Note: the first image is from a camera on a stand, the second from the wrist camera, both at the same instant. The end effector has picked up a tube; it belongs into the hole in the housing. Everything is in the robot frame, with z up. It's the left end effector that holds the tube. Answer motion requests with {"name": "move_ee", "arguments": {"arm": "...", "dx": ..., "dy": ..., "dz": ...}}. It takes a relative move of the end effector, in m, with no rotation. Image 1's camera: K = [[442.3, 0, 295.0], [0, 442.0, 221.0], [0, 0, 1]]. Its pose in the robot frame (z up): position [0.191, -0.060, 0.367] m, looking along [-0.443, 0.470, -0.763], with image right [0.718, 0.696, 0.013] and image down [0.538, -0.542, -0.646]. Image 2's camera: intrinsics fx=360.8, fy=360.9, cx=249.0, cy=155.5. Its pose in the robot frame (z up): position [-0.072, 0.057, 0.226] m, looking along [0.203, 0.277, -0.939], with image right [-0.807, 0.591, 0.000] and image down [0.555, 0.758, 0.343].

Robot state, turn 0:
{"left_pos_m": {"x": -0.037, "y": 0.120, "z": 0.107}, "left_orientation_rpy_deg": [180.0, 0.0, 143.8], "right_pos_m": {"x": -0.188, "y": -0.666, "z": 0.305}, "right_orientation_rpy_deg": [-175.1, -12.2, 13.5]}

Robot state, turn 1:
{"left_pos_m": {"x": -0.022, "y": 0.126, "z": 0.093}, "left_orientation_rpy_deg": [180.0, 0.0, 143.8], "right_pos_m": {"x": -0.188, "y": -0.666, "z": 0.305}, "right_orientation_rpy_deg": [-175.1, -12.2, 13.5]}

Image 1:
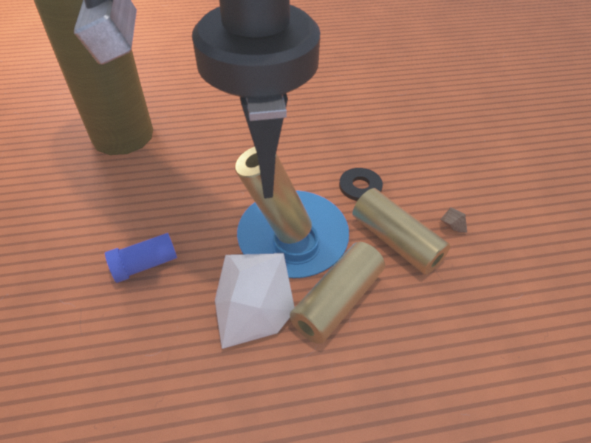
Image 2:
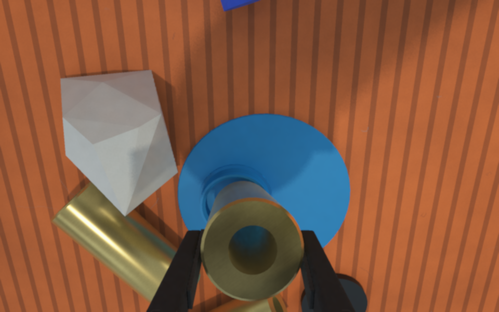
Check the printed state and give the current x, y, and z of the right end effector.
{"x": -0.188, "y": -0.666, "z": 0.305}
